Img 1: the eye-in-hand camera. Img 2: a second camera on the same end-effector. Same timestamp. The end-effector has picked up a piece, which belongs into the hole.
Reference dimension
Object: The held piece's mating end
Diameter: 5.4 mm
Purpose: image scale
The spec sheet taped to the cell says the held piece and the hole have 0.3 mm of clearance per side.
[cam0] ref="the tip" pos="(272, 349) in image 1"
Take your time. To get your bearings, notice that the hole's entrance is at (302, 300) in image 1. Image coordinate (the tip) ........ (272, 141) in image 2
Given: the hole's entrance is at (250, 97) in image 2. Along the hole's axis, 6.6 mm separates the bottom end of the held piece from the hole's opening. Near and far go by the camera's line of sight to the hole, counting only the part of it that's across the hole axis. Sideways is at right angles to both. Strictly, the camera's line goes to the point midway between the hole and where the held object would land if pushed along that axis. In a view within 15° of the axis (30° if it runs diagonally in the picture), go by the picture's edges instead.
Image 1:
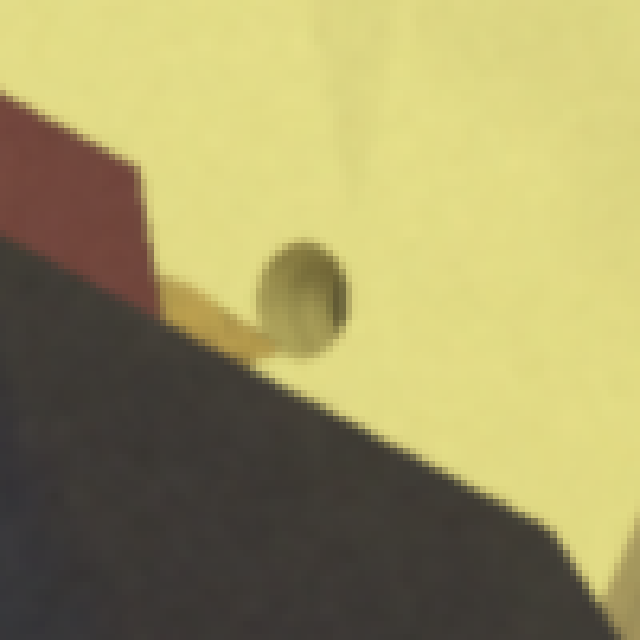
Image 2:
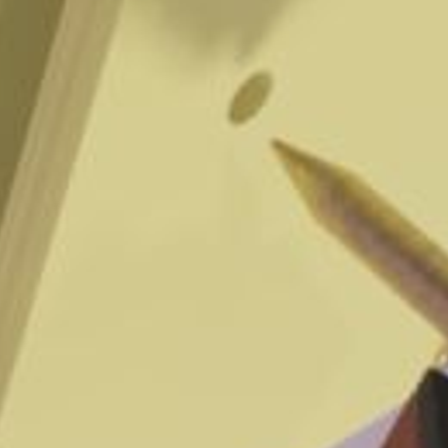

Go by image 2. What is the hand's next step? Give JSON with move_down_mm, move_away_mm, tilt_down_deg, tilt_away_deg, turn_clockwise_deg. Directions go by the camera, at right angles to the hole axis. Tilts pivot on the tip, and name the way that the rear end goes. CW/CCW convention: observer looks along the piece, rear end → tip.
{"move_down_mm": -1.9, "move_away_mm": 4.0, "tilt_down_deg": -3, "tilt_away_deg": -2, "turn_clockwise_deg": 0}

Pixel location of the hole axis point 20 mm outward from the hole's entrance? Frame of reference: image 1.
(27, 281)

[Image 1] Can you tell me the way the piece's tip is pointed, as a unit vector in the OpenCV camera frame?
[0.70, 0.15, 0.70]

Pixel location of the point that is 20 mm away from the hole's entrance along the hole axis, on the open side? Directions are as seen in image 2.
(410, 221)

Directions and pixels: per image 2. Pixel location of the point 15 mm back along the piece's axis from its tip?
(393, 248)

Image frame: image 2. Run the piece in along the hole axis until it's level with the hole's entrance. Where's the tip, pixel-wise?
(221, 101)

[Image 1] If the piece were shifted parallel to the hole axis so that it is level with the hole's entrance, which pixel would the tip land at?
(358, 354)

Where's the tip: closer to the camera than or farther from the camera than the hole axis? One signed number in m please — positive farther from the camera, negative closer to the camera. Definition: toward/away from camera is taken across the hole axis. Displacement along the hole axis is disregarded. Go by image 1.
-0.0037

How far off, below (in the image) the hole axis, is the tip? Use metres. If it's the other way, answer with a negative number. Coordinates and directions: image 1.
0.0025

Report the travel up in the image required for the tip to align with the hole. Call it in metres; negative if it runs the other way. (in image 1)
0.0025
